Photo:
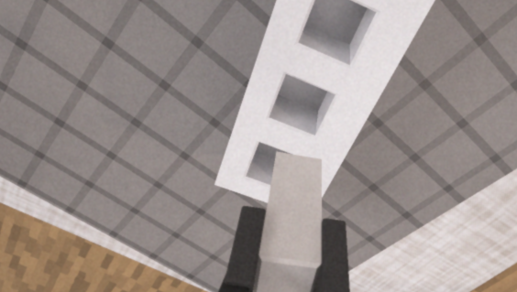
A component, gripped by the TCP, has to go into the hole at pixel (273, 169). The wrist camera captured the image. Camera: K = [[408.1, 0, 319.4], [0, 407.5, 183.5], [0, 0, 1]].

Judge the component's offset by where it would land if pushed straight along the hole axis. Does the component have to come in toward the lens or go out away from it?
out
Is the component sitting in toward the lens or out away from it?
in
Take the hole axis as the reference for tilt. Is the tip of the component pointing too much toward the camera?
No
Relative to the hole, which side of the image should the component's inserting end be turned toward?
Right
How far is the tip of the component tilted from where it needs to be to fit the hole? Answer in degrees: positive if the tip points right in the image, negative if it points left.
-2.4°
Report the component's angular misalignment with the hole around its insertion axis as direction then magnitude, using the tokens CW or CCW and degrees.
CCW 11.8
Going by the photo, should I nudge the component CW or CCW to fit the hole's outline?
Nudge it 11.8° CW.
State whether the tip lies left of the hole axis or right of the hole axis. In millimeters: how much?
right, 9.2 mm
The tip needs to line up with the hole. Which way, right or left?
left
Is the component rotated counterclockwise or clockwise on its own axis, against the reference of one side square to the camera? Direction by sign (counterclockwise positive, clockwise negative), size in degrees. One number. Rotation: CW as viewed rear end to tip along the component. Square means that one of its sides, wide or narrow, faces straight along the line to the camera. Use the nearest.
-4.9
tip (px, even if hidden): (295, 172)
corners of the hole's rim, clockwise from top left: (258, 143), (303, 159), (287, 192), (245, 177)
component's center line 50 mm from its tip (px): (285, 279)
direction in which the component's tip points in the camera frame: [0.01, -0.60, 0.80]
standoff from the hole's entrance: 39.5 mm
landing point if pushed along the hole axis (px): (304, 118)
